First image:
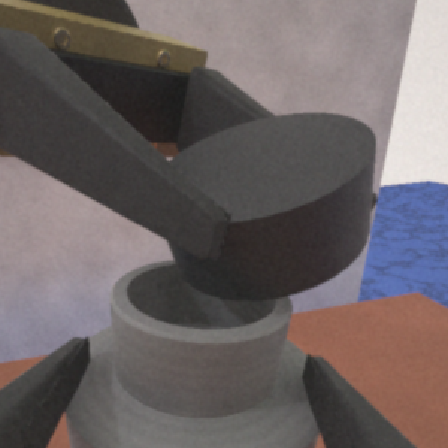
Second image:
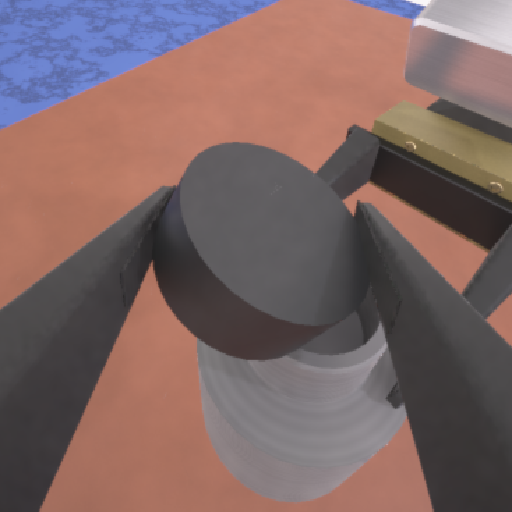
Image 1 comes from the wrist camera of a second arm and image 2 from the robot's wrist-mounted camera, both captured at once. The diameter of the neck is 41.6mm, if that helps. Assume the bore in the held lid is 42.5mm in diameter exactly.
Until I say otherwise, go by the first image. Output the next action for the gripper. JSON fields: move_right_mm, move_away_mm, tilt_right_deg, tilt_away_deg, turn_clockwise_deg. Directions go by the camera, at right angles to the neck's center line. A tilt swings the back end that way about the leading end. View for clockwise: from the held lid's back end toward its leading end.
{"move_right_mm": -13.5, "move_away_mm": -15.2, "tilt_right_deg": 17, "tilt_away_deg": 18, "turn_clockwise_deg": 0}
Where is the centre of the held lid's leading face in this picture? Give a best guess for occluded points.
x=265, y=236
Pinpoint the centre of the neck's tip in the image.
x=201, y=290
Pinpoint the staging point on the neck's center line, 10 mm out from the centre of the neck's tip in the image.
x=205, y=248
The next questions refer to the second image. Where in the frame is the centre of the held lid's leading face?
x=244, y=261
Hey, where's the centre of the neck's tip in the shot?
x=317, y=289
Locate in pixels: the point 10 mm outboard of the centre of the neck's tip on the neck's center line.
x=324, y=267
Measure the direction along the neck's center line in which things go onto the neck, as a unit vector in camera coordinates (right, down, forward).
[-0.06, 0.77, 0.64]
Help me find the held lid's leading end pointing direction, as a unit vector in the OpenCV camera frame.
[-0.45, 0.65, 0.61]
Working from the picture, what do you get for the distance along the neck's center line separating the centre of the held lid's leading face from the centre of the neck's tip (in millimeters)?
9.5 mm
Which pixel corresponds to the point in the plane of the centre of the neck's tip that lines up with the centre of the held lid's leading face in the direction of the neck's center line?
x=242, y=282
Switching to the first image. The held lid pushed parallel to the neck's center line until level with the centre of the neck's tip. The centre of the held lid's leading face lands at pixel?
x=259, y=272
